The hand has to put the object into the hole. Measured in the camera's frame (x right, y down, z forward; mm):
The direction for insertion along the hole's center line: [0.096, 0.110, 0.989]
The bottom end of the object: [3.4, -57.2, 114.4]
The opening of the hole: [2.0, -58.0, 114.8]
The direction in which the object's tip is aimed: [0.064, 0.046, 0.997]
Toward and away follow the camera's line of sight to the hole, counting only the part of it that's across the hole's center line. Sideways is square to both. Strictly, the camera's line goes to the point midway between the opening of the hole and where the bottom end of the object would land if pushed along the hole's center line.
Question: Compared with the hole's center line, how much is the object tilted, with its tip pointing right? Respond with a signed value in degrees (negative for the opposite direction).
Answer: -1
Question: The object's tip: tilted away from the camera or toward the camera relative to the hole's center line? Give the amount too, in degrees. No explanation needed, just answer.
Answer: Away, 4°
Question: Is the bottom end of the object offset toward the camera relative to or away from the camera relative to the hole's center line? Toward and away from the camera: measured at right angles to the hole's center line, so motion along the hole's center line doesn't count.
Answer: Toward
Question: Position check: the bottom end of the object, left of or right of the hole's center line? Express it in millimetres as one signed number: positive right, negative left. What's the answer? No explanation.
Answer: 1.4
